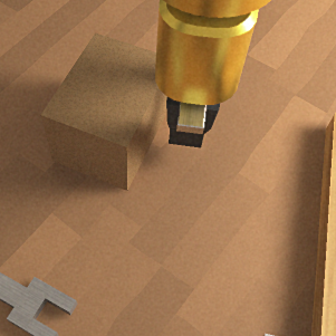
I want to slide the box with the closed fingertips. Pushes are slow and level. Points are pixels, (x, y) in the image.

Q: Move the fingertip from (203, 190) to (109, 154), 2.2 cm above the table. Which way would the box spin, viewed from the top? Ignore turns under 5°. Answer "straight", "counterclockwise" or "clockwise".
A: clockwise
